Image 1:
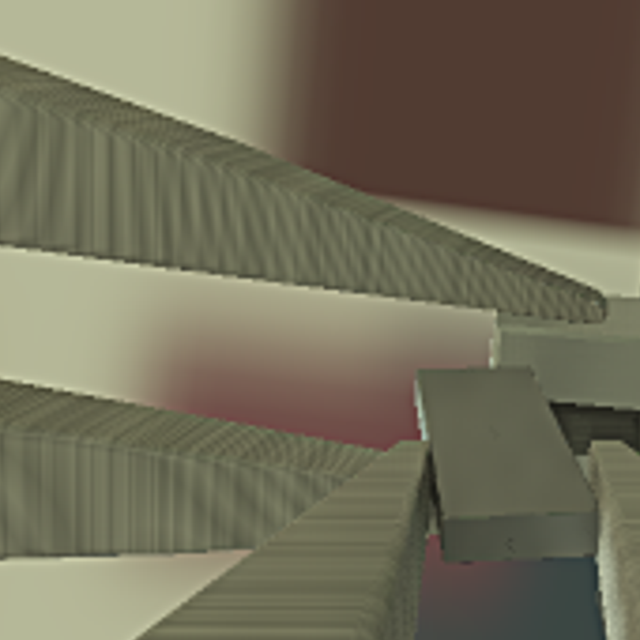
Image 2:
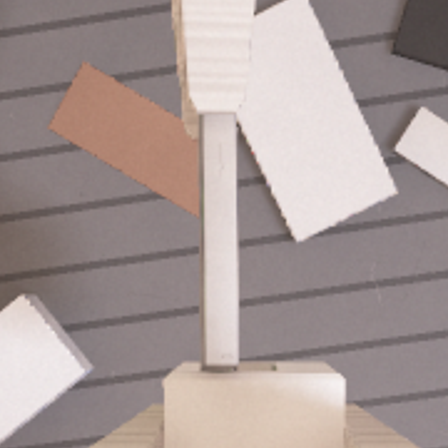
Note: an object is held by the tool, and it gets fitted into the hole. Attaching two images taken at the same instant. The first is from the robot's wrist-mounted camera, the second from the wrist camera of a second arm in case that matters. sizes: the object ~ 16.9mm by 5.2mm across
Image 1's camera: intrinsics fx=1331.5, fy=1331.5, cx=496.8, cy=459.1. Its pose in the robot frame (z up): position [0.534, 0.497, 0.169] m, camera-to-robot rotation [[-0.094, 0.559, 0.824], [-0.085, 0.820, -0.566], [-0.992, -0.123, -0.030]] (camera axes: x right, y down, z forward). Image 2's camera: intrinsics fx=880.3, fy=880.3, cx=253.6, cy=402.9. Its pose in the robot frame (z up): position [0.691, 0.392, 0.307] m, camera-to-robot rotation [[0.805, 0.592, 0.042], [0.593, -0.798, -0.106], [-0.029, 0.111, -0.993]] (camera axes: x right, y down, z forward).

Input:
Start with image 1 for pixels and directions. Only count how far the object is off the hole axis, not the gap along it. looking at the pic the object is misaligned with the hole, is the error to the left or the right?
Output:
to the left
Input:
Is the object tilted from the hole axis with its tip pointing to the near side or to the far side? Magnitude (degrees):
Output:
0°
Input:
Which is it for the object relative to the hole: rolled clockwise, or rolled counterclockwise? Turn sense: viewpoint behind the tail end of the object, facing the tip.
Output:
Counterclockwise
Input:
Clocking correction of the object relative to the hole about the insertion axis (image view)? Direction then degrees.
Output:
CW 6 deg
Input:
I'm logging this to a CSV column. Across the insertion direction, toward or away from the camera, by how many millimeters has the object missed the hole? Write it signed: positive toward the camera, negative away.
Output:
8
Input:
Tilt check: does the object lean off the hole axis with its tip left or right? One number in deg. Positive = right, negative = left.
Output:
-7
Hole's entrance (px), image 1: (588, 430)
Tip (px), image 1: (473, 384)
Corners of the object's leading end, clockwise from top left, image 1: (415, 369), (530, 365), (530, 399), (416, 403)
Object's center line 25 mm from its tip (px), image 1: (490, 438)
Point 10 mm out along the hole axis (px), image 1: (592, 452)
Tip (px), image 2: (218, 367)
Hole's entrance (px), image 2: (254, 367)
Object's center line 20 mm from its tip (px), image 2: (217, 241)
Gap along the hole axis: 0.001 m
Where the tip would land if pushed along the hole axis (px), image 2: (218, 374)
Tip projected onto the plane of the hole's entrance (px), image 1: (473, 382)
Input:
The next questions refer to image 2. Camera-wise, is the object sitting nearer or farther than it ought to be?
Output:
nearer
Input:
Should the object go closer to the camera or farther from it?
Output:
Farther
